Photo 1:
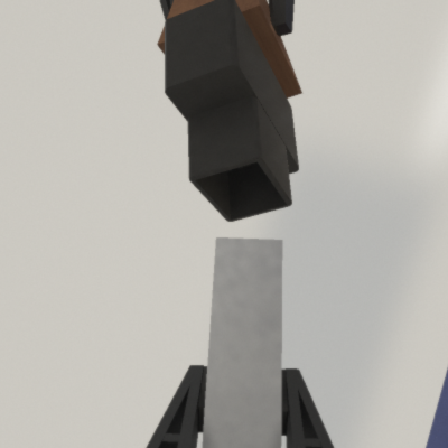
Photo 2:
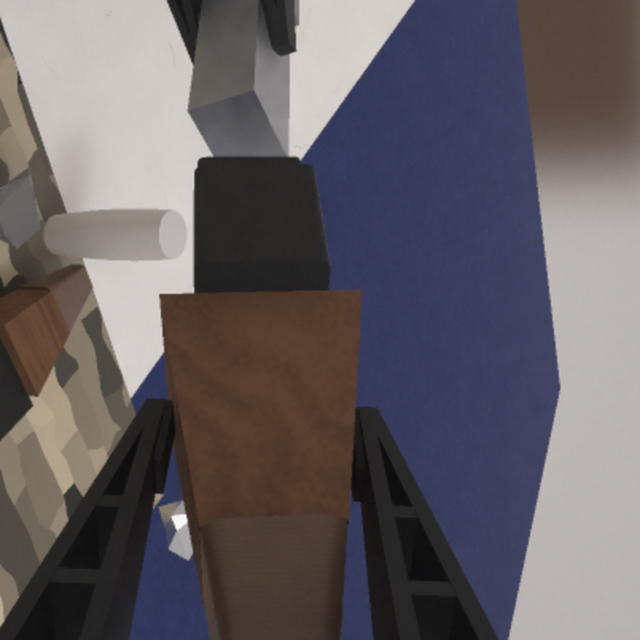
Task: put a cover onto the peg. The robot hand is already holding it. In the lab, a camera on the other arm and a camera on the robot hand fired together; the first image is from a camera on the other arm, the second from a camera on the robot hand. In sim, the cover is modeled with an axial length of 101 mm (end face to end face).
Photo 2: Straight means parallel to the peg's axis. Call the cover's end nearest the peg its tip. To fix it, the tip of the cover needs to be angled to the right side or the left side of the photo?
It needs to be angled to the right side.
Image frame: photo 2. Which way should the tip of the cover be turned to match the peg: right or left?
Right
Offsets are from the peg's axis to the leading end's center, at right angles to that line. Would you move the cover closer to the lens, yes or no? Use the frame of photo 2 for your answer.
Yes
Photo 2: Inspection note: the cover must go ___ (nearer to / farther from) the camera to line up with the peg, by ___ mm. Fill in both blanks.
Nearer to, 0.8 mm
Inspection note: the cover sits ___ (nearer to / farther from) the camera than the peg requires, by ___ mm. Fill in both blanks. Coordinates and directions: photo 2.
Farther from, 0.8 mm
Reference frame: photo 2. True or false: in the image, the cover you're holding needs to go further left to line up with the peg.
True
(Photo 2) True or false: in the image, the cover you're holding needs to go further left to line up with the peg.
True
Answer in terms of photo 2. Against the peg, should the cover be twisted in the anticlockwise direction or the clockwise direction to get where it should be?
anticlockwise
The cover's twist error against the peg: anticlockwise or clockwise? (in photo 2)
The twist error is clockwise.
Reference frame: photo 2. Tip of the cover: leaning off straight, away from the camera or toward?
Away
